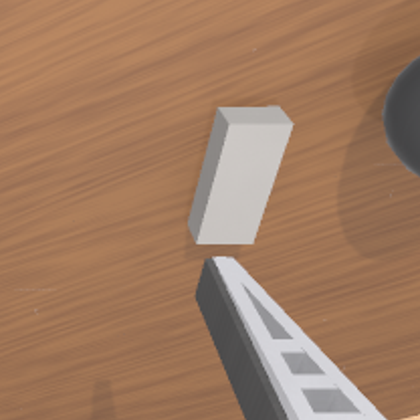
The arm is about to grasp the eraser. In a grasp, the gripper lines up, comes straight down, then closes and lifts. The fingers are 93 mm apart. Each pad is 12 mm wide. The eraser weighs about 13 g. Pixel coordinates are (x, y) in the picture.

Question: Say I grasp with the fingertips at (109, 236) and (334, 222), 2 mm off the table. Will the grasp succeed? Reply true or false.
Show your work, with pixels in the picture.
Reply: Way in: clear.
The fingers overlap it by 10 mm from their tips.
Width at the pads: 22 mm
Once gripped, the pads press on it head-on.
Weight: about 13 g
Center of mass: (236, 178), 28 mm horizontally from the middle of where it's gripped
The pads can hold that.
Answer: true
